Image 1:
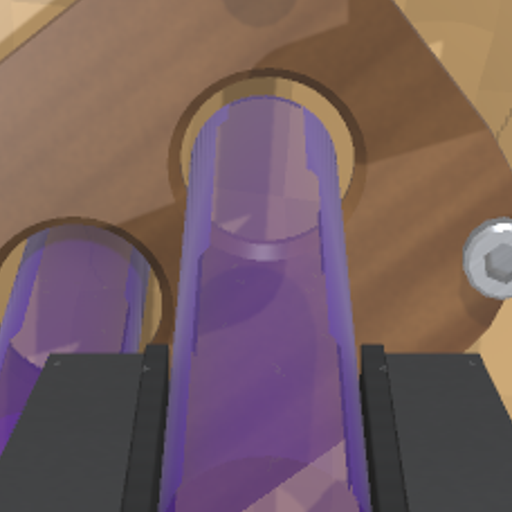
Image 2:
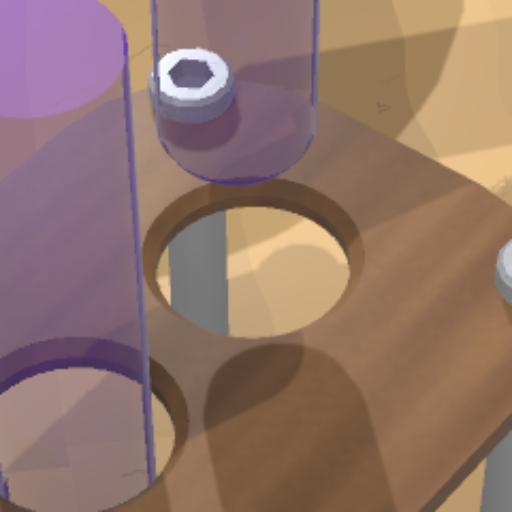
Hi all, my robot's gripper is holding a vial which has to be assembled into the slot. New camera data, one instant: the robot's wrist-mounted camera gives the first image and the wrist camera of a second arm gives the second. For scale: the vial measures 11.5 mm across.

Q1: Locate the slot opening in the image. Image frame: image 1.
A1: (267, 166)
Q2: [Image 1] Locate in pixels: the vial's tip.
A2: (263, 162)
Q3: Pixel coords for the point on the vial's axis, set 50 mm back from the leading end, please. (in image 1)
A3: (264, 450)
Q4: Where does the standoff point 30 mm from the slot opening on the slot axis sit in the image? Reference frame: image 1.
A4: (268, 296)
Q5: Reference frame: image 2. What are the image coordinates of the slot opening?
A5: (252, 255)
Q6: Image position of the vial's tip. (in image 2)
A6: (236, 133)
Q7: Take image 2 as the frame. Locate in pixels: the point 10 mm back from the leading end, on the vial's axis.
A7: (235, 27)
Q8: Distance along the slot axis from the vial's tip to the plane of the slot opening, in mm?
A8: 9 mm
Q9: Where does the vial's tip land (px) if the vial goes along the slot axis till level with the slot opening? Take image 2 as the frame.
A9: (238, 225)
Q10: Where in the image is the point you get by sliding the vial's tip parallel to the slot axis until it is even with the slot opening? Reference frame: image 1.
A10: (263, 128)
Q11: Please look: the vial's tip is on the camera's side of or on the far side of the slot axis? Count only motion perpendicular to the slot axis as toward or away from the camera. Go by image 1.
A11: camera's side
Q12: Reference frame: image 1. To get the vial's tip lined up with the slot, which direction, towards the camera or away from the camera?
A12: away
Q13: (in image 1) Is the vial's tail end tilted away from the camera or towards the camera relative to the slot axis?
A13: away
